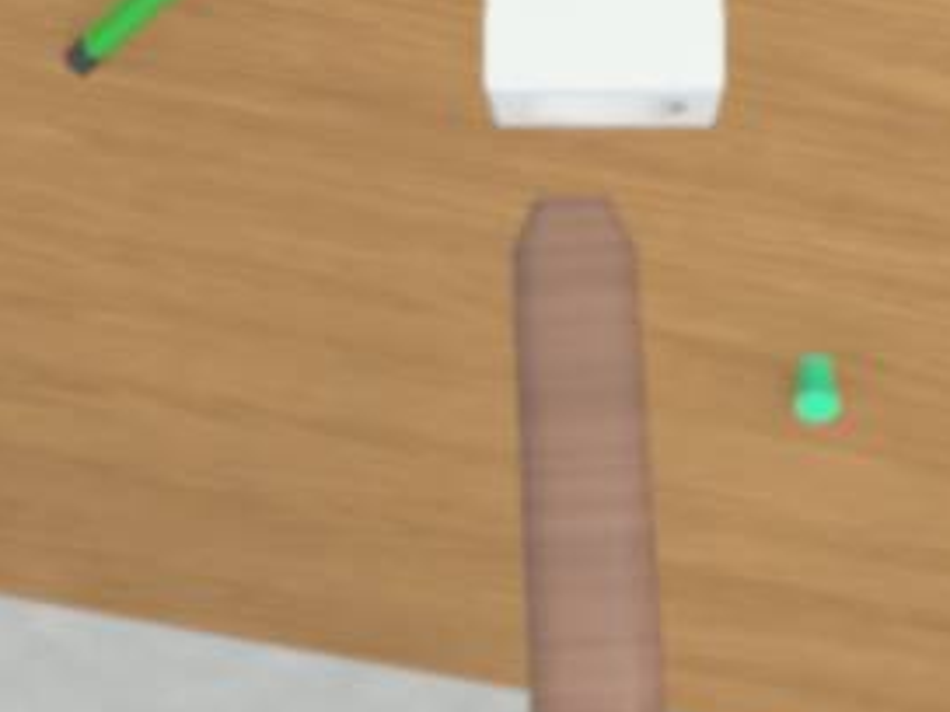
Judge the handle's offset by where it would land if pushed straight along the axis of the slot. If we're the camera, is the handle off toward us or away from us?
toward us

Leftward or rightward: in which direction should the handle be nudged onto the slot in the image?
Rightward

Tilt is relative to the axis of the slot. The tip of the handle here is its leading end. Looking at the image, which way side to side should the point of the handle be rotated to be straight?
Right
